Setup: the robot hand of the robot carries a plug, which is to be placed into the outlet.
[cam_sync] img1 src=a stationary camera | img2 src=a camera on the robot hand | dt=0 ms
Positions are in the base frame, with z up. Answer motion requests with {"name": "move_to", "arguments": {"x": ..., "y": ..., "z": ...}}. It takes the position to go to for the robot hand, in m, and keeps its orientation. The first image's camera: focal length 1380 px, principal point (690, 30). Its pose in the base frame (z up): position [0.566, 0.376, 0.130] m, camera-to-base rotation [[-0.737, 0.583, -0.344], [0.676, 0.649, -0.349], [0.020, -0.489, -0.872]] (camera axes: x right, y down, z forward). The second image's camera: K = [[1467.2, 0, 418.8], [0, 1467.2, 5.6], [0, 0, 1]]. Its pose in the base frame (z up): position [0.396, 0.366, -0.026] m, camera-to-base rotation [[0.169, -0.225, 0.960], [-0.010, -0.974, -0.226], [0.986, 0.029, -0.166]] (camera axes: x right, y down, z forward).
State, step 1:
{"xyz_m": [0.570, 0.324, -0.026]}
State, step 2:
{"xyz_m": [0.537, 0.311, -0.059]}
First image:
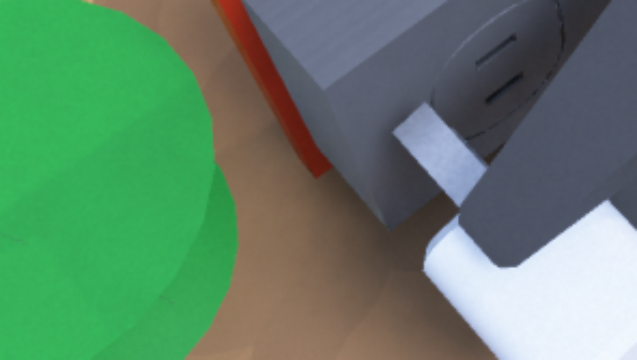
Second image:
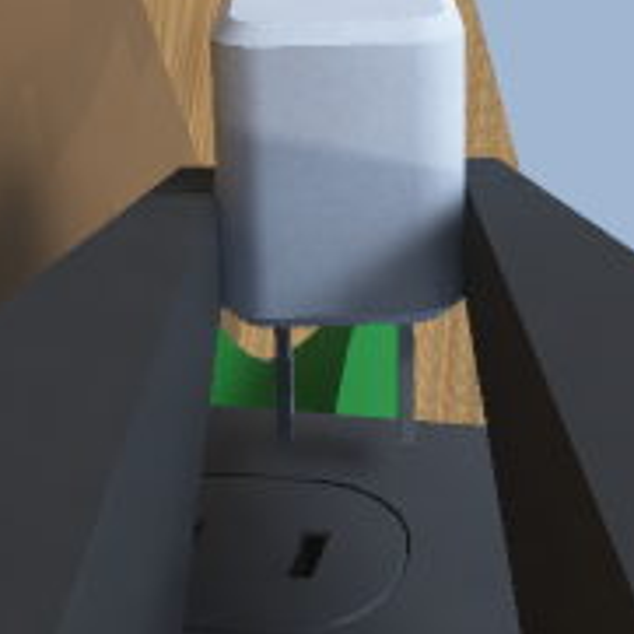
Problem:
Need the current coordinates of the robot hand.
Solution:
[0.537, 0.311, -0.059]
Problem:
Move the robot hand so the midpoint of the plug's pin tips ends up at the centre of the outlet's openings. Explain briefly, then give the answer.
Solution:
Now at [0.537, 0.311, -0.059]
Move by [-0.016, -0.003, -0.007]
x: 0.537 - 0.016 = 0.521
y: 0.311 - 0.003 = 0.308
z: -0.059 - 0.007 = -0.066
Answer: {"name": "move_to", "arguments": {"x": 0.521, "y": 0.308, "z": -0.066}}
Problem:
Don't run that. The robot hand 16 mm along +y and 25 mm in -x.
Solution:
{"name": "move_to", "arguments": {"x": 0.512, "y": 0.327, "z": -0.059}}
